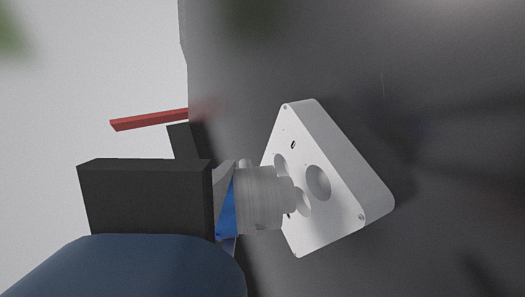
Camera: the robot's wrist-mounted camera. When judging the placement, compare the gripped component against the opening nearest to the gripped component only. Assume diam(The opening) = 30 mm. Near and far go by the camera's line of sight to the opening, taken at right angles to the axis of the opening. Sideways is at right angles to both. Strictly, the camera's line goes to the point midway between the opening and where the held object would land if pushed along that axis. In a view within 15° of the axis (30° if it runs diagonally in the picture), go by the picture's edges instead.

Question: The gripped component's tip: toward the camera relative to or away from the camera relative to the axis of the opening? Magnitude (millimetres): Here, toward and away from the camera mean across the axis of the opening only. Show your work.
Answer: Tip at (291, 193), opening at (317, 183)
Gap along the axis ≈ 23.9 mm
Pushed straight in, it lands at (316, 183)
Its miss has a component of 1.4 px away from the camera
Scale that way ≈ 0.72 px/mm
Offset = 1.4 / 0.72 = 1.9 mm
Answer: Away, 1.9 mm
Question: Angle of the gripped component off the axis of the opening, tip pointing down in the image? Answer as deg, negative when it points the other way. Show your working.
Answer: Tip at (291, 193)
50 mm back along its center line: (223, 201)
If it were straight, that would be at (227, 218)
The difference has a component of 17.9 px up in the image
At about 1.49 px/mm, that's 17.9 / 1.49 = 12.0 mm
Its tail end leans asin(12.0 / 50) = 14° that way, so its tip points down in the image
Answer: +14
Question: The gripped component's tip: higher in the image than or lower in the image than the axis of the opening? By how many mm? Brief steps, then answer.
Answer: Tip at (291, 193), opening at (317, 183)
Gap along the axis ≈ 23.9 mm
Pushed straight in, it lands at (316, 183)
Its miss has a component of 0.4 px down in the image
Scale that way ≈ 1.3 px/mm
Offset = 0.4 / 1.3 = 0.3 mm
Answer: Lower, 0.3 mm
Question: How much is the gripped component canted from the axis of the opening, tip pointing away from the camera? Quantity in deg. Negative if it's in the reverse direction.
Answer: -12
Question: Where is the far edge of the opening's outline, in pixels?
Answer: (308, 186)
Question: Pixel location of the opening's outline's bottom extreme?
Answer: (325, 201)
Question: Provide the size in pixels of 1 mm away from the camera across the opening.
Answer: 0.7
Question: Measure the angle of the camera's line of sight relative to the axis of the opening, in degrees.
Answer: 56°
